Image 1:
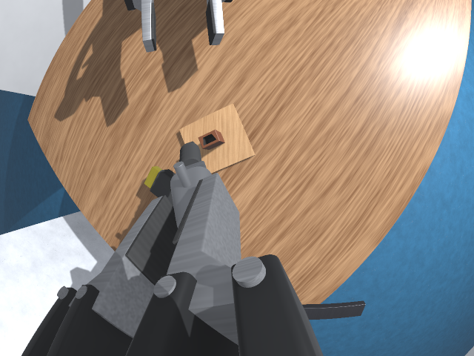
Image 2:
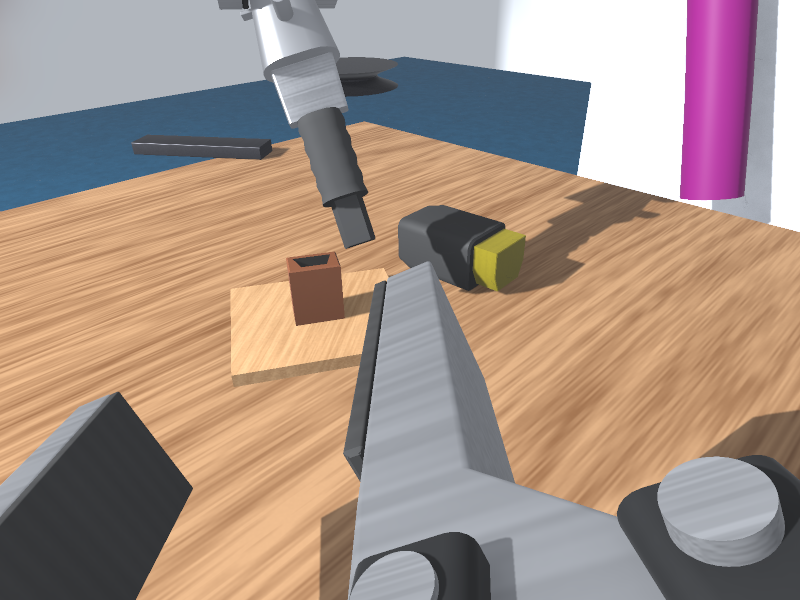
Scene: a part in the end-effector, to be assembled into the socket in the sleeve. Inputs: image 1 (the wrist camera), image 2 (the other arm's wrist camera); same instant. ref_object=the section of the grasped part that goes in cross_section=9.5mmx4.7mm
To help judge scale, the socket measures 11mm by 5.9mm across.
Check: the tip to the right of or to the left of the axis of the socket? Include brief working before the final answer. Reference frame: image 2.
Tip at (360, 243), socket at (312, 261)
Gap along the axis ≈ 4.2 mm
Pushed straight in, it lands at (361, 256)
Its miss has a component of 48.5 px right
Scale that way ≈ 3.48 px/mm
Offset = 48.5 / 3.48 = 13.9 mm
So: Right
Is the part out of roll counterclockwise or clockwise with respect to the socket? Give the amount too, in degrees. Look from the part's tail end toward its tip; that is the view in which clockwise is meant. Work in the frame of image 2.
Clockwise, 8 deg
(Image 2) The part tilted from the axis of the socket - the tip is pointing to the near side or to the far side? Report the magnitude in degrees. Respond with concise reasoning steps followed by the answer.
If it were straight, the part would be seen about 64° from end-on
It's seen about 95° from end-on
Its tail end leans 95 - 64 = 31° to the far side, so its tip points to the near side
So: Near side, 31 deg
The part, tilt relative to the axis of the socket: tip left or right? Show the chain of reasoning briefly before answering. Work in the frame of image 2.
Tip at (360, 243)
50 mm back along its center line: (305, 75)
If it were straight, that would be at (349, 54)
The difference has a component of 44.2 px left
At about 3.84 px/mm, that's 44.2 / 3.84 = 11.5 mm
Its tail end leans asin(11.5 / 50) = 13° that way, so its tip points right
So: Right
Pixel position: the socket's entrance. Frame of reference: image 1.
(208, 139)
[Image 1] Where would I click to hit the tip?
(189, 145)
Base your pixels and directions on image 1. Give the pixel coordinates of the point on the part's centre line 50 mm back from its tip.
(191, 179)
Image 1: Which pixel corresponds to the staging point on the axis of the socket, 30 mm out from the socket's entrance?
(194, 134)
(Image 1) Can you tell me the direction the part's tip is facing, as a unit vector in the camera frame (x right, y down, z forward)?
[-0.23, -0.50, 0.84]
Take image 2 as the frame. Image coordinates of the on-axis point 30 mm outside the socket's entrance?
(301, 158)
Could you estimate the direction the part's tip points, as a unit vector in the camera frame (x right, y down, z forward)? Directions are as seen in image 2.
[0.31, 0.95, 0.03]
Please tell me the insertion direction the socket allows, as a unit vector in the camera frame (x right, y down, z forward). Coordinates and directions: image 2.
[0.01, 0.85, 0.53]
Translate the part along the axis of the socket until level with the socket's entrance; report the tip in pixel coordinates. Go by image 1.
(192, 145)
